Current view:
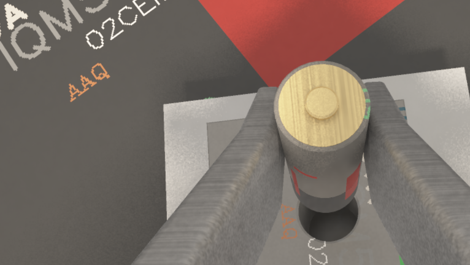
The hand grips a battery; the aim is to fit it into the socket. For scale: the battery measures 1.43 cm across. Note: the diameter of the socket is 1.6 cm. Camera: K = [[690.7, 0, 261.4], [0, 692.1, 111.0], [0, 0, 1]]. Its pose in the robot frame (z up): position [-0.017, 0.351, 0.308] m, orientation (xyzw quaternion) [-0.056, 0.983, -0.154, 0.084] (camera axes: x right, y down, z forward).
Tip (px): (325, 180)
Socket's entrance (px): (328, 211)
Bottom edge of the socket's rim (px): (328, 241)
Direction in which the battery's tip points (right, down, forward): [0.10, 0.32, 0.94]
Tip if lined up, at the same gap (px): (318, 180)
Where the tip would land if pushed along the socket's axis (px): (333, 210)
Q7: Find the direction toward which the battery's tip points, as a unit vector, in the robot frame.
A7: [0.05, 0.01, -1.00]
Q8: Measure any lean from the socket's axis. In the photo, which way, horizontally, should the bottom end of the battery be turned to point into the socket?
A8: Right
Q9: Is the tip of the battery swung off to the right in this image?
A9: No.
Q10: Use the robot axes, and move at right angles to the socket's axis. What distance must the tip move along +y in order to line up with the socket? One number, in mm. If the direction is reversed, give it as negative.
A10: 0
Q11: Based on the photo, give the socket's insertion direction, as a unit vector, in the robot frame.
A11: [0.00, 0.00, -1.00]
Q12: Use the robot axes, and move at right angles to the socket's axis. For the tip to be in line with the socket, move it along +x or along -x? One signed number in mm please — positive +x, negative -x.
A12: +2
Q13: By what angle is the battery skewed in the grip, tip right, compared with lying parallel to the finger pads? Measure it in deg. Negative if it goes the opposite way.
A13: 0
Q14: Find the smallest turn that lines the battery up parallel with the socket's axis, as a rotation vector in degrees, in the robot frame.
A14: [-1, 3, 0]
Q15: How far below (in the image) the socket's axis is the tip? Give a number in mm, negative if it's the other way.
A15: 0
